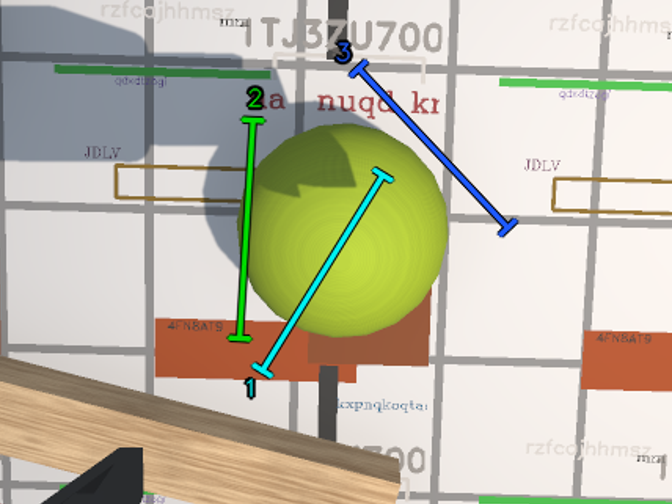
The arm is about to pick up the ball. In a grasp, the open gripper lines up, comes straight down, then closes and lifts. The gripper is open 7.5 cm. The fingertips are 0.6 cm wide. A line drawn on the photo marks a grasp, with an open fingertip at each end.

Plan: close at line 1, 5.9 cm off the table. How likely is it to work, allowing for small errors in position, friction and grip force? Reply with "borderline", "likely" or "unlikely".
unlikely
